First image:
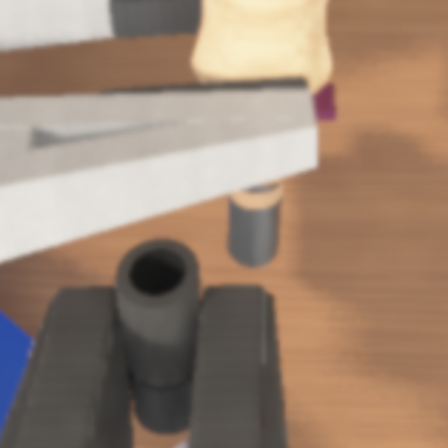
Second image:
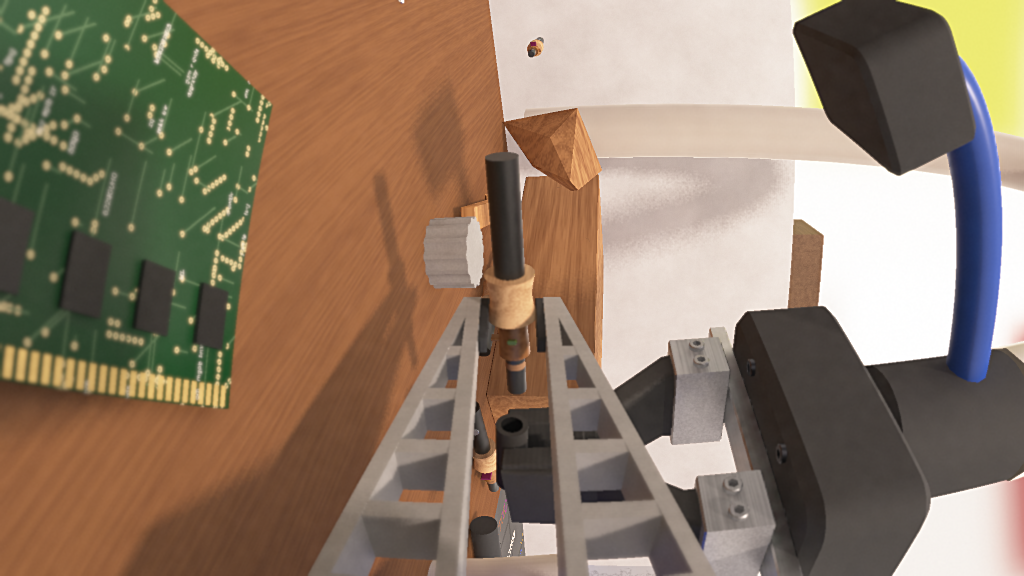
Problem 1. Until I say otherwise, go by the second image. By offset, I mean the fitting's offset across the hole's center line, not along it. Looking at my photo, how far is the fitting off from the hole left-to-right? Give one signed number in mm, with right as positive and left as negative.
+1 mm

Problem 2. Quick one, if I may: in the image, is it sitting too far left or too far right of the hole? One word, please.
right

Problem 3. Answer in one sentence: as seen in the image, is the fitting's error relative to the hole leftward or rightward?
Its error is rightward.

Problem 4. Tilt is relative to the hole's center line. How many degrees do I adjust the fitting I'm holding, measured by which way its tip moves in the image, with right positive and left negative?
-4°

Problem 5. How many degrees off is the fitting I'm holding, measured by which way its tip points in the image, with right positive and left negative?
4°

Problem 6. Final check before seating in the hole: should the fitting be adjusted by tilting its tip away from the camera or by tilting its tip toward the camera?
It should be adjusted by tilting its tip 3° away from the camera.

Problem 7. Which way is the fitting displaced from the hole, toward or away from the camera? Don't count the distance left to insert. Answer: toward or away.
away

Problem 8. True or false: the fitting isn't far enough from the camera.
False

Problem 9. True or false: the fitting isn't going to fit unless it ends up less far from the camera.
True
